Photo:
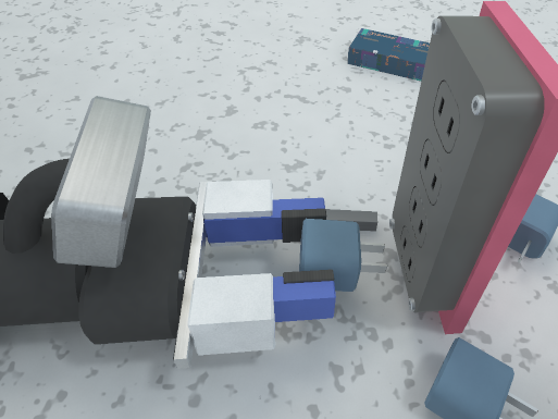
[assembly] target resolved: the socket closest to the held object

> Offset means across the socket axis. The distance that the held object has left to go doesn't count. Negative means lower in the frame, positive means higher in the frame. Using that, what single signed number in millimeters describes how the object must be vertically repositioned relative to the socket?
+1.7 mm

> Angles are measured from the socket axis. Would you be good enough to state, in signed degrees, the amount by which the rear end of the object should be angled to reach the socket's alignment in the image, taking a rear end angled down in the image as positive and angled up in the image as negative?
+7°
